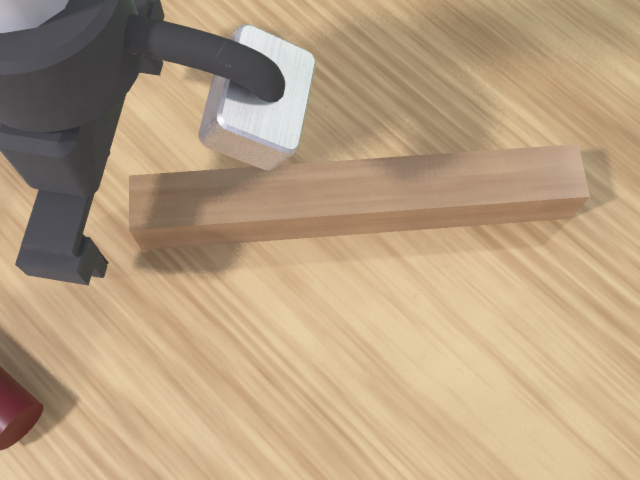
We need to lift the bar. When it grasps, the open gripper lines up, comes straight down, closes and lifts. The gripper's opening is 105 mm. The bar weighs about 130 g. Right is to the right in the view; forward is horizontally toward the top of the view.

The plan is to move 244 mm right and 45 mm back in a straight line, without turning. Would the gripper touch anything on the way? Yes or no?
No
